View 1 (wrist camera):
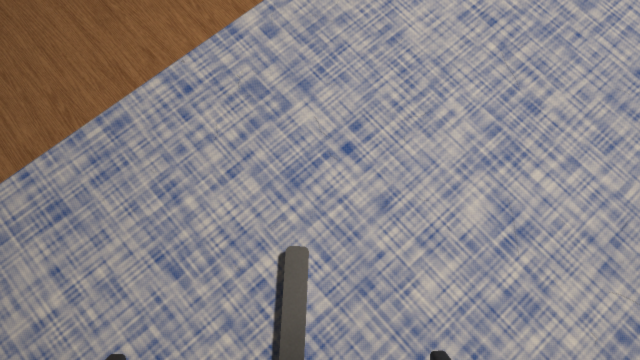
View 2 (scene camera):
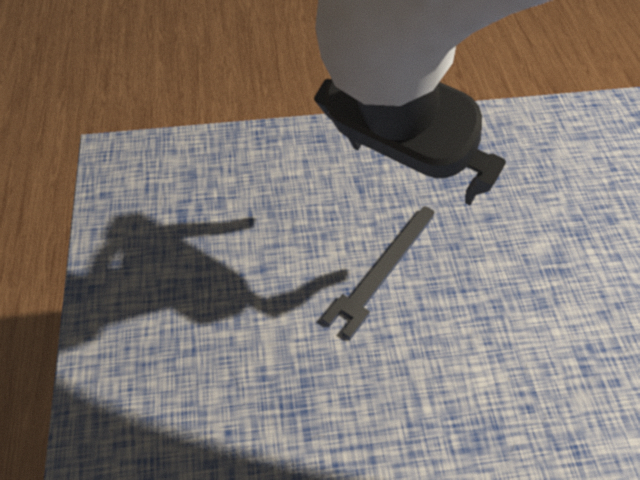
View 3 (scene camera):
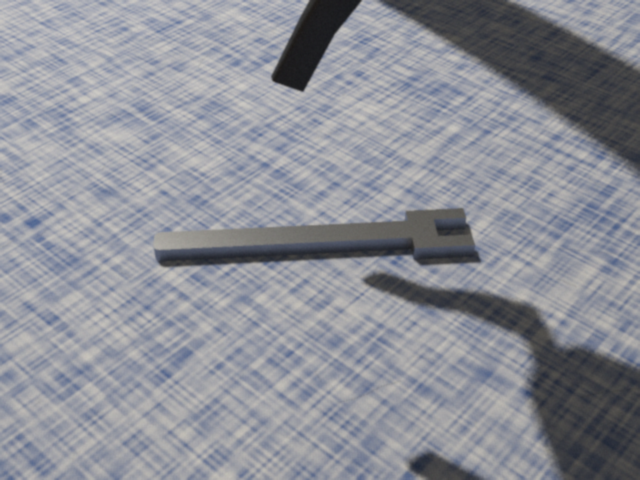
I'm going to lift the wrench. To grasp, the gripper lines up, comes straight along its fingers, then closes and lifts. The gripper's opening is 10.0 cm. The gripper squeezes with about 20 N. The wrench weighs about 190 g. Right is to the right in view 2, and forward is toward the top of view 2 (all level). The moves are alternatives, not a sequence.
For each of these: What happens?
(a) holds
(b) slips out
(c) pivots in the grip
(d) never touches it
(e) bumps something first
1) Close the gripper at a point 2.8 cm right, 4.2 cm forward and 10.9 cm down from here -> d
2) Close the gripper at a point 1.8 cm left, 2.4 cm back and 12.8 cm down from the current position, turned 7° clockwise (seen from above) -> a
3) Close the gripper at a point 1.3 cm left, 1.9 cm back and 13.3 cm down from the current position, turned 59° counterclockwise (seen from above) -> e
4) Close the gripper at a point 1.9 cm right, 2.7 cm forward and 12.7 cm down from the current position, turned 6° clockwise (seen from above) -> a
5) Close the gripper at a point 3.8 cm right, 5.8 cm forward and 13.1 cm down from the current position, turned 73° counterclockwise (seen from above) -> e
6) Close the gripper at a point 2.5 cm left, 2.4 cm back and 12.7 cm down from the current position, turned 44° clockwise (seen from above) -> b
